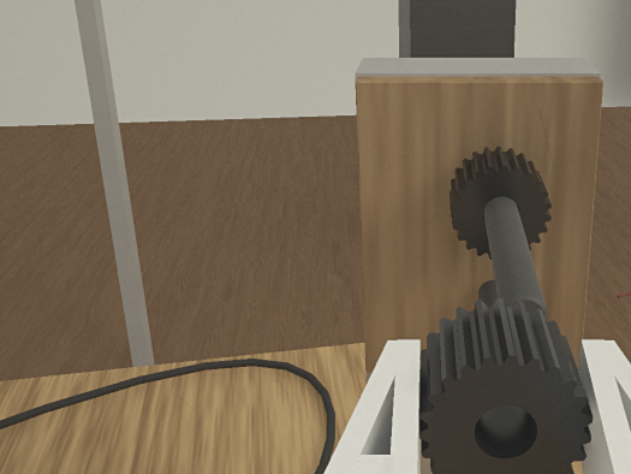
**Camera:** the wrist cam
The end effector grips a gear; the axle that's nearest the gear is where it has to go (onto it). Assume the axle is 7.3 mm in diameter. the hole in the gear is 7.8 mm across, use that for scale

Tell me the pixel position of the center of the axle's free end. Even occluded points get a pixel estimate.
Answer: (525, 317)
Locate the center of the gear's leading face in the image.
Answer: (495, 367)
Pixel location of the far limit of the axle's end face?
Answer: (528, 334)
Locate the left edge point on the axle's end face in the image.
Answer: (505, 321)
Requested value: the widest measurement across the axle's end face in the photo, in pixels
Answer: 39
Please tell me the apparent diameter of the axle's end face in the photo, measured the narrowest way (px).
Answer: 35
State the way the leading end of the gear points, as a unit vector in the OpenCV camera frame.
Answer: [-0.01, -0.36, 0.93]
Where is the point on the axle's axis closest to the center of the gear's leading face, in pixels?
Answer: (536, 366)
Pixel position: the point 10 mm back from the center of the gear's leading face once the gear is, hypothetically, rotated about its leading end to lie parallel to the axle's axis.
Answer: (500, 408)
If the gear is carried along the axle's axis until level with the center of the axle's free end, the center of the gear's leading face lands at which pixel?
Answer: (488, 318)
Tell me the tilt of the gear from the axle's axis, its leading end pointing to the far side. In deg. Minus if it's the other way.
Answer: 0
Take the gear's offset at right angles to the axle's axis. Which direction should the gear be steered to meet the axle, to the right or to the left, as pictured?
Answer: It should be steered to the right.
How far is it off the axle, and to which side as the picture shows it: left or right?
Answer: 5.7 mm to the left
